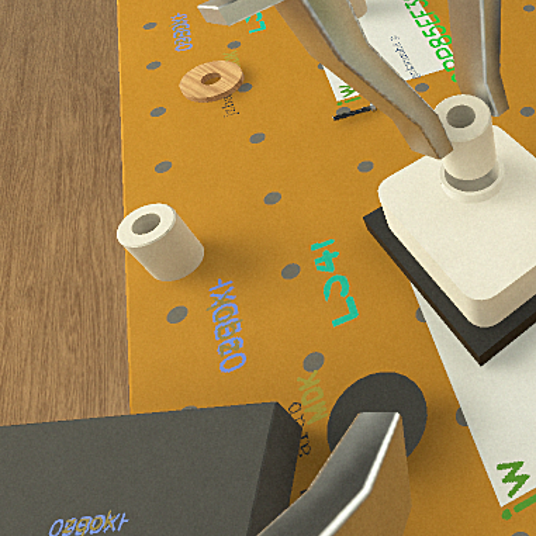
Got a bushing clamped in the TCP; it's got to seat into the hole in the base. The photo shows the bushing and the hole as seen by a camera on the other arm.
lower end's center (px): (469, 157)
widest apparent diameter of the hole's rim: 56 px
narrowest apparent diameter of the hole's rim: 41 px
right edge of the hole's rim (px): (499, 166)
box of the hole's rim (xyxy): [444, 150, 499, 191]
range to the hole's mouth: 28.2 cm
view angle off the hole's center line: 42 deg
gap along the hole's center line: 10.8 mm
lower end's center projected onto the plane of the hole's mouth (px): (471, 171)
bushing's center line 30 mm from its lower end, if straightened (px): (463, 110)
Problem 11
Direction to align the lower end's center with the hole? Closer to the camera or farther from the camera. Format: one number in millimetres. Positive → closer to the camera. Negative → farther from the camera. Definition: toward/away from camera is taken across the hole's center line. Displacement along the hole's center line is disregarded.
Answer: -0.9
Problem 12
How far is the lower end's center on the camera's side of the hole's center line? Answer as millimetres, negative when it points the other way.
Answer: 0.9
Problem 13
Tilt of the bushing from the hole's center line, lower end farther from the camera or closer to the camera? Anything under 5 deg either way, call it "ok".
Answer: farther
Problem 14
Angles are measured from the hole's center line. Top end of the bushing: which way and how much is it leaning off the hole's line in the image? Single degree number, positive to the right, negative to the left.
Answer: -2°
